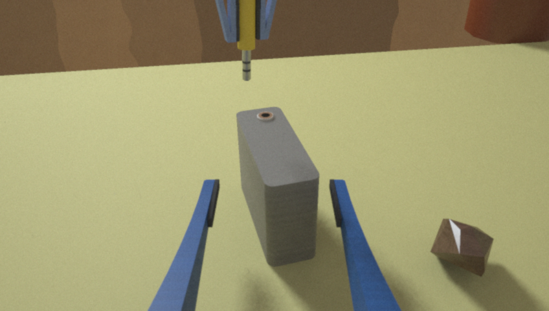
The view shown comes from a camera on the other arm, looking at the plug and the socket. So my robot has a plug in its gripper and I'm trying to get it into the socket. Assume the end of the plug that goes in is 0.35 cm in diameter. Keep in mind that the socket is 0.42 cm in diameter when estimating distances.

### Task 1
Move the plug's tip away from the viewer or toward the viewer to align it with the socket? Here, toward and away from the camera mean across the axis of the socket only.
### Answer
away
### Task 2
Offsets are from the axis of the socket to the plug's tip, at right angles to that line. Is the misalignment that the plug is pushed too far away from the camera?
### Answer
No
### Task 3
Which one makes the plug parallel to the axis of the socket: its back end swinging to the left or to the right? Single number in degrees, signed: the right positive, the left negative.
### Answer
-3
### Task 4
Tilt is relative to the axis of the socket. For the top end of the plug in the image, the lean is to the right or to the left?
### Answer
right
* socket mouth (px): (265, 115)
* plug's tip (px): (246, 80)
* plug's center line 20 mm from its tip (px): (246, 33)
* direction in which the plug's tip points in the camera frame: [-0.03, 0.86, 0.52]
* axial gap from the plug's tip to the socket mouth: 22 mm
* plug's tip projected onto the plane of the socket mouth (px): (249, 125)
